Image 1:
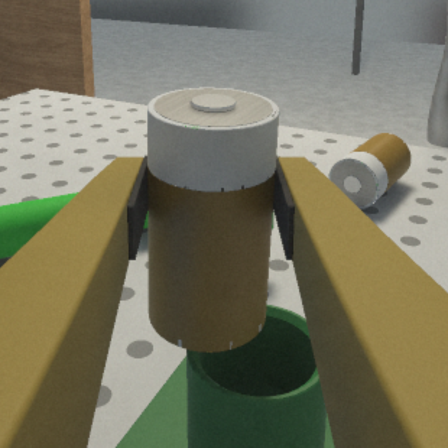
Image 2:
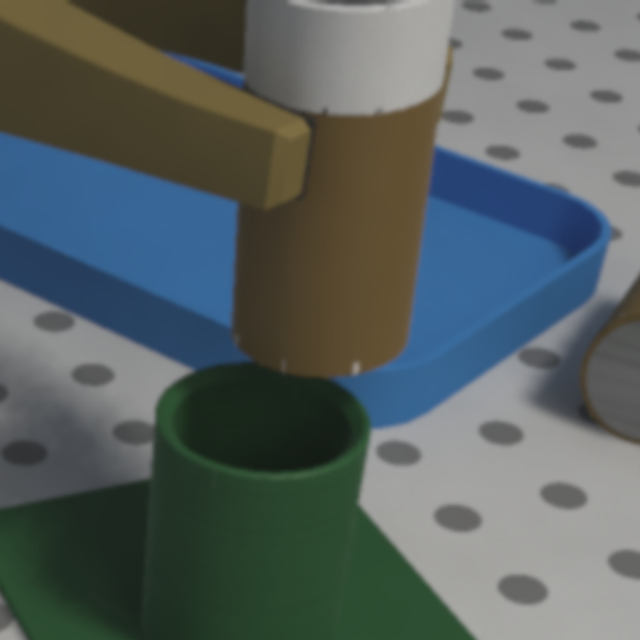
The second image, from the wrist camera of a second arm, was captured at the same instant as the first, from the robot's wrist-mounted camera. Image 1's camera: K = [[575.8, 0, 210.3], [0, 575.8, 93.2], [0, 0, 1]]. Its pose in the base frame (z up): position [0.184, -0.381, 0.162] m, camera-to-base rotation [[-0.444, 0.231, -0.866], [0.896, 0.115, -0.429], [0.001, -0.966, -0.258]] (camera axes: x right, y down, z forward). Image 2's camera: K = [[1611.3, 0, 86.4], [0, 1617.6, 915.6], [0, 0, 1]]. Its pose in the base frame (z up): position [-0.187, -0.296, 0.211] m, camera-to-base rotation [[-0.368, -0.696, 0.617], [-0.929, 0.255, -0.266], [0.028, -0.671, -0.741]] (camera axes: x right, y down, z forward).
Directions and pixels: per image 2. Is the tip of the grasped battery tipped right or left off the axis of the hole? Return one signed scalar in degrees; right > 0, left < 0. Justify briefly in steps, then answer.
Tip at [319, 333]
50 mm back along its center line: [345, 45]
If it were straight, that would be at [360, 46]
The difference has a component of 14.7 px left
At about 6.13 px/mm, that's 14.7 / 6.13 = 2.4 mm
Its upper end leans asin(2.4 / 50) = 3° that way, so its tip points right
=> 3

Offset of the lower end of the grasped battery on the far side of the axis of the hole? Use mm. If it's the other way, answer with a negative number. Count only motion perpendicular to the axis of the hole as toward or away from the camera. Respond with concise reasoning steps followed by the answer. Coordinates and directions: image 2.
Image 2: tip at [319, 333], hole at [263, 416]
Image 1: tip at [207, 311], hole at [257, 345]
Let g be the gap along the axis, d the offset away from image 2's camera, and s the offset to the right in image 2
s ≈ 8.3 mm
In image 2 it looks 15.5 mm out along the axis: 0.86 g + 0.5 d - 0.01 s = 15.5
In image 1 it looks 8.2 mm out along the axis: 0.78 g - 0.39 d + 0.49 s = 8.2
Solving: g = 11.2 mm, d = 11.9 mm
=> 11.9
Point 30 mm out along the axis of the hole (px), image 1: [260, 251]
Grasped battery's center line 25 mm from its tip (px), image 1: [209, 232]
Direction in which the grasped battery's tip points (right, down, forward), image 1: [-0.03, 0.95, 0.30]
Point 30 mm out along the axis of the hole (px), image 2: [282, 260]
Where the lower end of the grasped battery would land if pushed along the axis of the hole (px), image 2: [311, 388]
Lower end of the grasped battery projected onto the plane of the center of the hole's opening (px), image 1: [207, 344]

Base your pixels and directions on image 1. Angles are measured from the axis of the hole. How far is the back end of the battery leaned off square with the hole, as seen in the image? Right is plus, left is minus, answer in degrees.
2°

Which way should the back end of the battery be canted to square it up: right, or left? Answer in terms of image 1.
It should be canted left.

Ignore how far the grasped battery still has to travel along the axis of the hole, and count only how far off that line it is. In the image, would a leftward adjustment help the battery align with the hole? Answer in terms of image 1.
No

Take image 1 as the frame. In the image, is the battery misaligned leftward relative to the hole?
Yes
